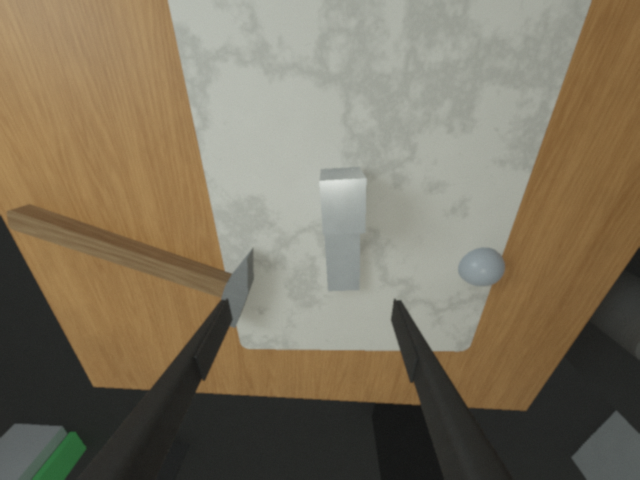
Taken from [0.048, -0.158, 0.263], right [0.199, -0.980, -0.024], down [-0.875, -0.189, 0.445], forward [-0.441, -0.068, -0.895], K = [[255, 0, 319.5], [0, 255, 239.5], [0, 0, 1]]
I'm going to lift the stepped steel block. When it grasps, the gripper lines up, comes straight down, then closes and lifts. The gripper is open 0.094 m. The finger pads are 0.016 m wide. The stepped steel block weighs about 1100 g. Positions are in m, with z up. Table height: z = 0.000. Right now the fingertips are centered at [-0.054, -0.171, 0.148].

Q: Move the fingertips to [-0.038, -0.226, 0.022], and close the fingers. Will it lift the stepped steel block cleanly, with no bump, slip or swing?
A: No

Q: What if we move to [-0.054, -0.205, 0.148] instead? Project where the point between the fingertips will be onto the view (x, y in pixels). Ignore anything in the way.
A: [368, 319]

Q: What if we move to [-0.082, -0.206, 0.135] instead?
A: [354, 335]
